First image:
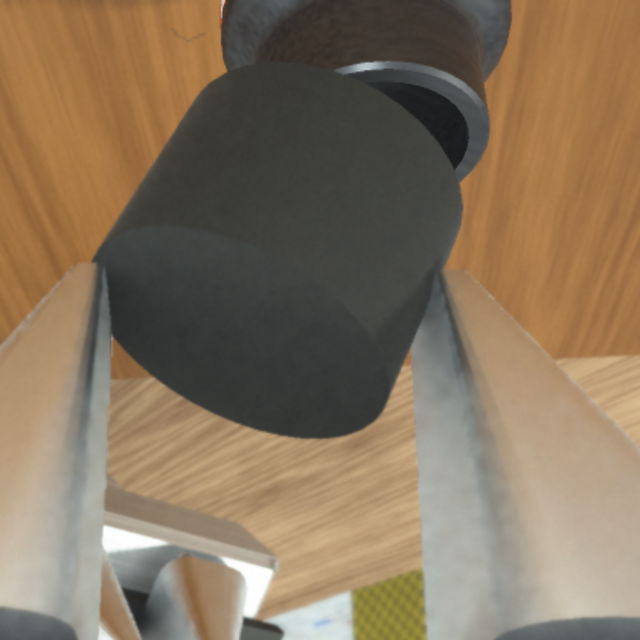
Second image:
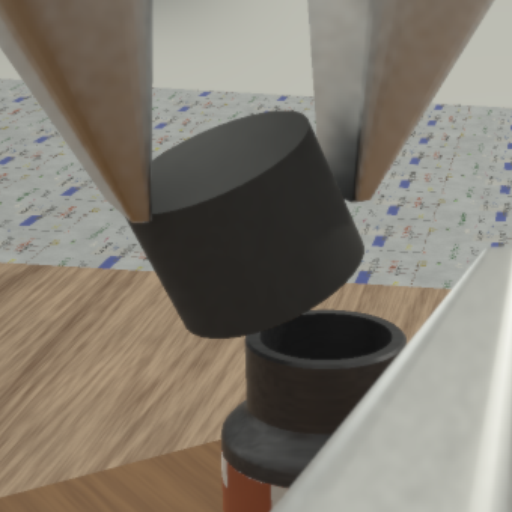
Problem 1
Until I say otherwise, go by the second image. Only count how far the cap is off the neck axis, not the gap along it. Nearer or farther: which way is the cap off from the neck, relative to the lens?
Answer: Farther
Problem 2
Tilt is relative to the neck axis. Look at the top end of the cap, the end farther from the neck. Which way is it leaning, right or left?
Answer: Left
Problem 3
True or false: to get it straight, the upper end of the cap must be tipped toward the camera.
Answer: False
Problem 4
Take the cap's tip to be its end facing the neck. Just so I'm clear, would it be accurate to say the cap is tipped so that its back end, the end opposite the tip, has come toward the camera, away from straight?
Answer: Yes
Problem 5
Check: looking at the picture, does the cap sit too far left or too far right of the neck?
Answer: Too far left
